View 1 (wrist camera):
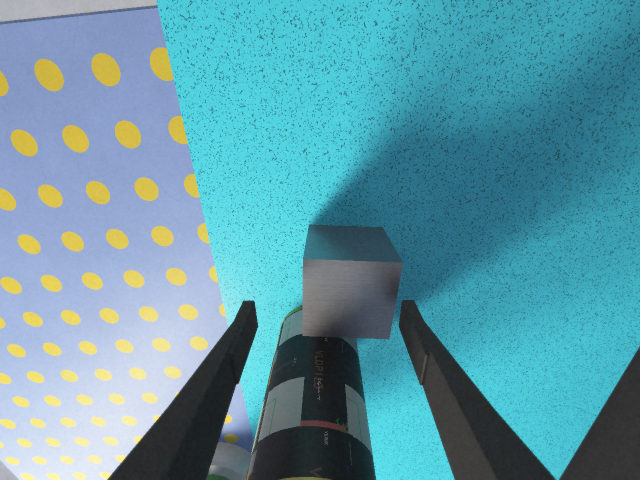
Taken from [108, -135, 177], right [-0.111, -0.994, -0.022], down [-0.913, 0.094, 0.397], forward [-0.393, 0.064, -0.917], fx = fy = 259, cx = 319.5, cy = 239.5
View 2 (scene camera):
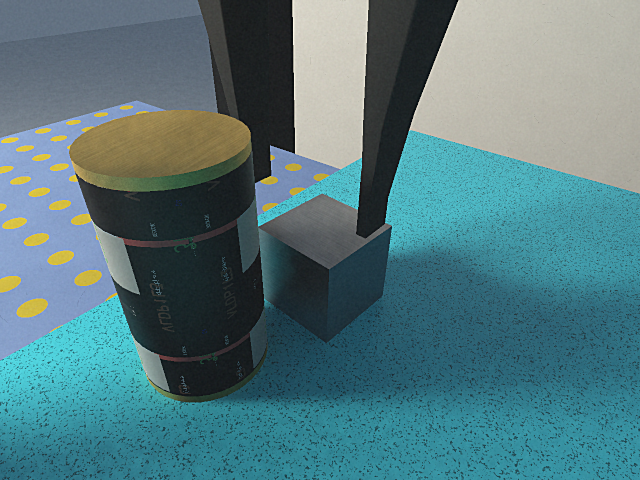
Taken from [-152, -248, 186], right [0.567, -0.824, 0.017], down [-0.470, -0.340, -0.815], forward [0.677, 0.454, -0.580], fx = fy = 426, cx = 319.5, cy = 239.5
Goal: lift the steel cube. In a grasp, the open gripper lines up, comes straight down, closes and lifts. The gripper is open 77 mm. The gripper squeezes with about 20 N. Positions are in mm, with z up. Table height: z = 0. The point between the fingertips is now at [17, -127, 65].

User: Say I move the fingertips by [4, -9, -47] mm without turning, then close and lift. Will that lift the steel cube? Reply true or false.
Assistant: true

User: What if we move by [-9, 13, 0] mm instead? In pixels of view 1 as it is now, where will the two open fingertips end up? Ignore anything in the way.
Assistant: [237, 327] and [376, 327]

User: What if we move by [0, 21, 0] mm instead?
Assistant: [220, 316] and [361, 316]

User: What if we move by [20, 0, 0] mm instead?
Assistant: [248, 282] and [400, 281]

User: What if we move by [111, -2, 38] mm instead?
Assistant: [129, 46] and [455, 36]
